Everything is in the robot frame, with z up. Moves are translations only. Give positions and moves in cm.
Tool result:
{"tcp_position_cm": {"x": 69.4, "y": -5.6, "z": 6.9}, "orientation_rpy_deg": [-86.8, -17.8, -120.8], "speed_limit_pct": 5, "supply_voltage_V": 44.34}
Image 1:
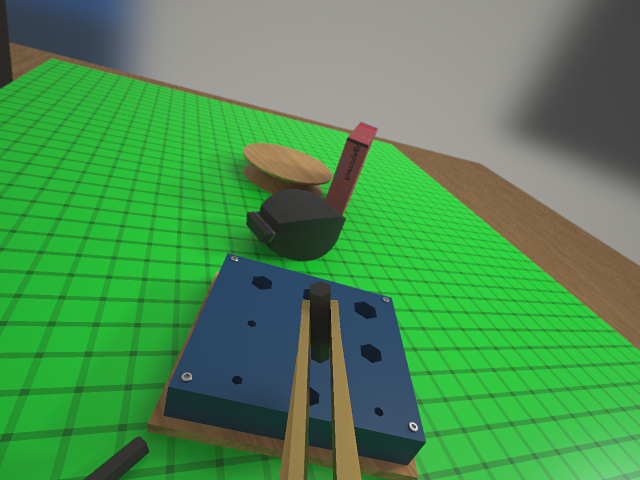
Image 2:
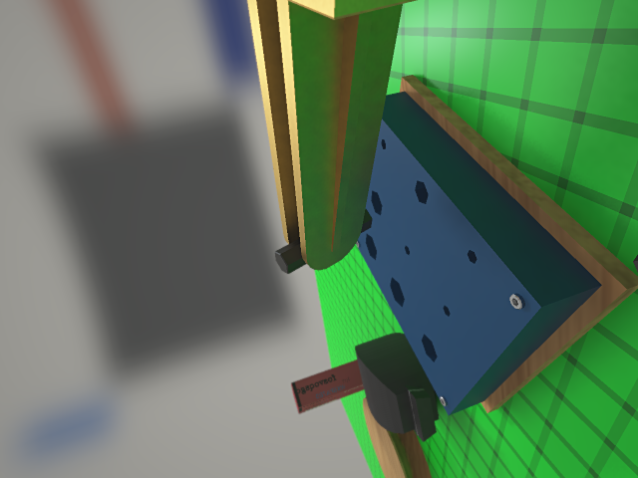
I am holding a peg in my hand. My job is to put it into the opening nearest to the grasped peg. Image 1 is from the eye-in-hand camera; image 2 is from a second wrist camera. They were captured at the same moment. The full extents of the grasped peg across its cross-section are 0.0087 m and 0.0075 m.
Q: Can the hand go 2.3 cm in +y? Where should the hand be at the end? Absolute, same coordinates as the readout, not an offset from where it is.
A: {"x": 69.4, "y": -3.3, "z": 6.9}
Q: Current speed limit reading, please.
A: 5%
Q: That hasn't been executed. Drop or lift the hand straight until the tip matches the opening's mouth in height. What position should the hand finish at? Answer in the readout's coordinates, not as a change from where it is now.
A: {"x": 69.4, "y": -5.6, "z": 4.5}
